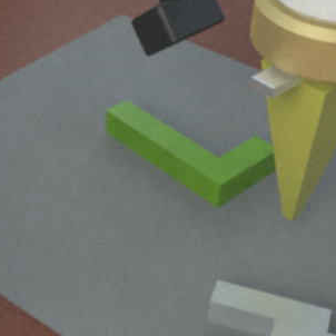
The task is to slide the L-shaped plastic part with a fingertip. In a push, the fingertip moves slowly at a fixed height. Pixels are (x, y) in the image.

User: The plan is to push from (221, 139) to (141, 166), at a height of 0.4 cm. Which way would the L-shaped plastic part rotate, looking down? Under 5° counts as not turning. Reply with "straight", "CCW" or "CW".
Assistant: CCW
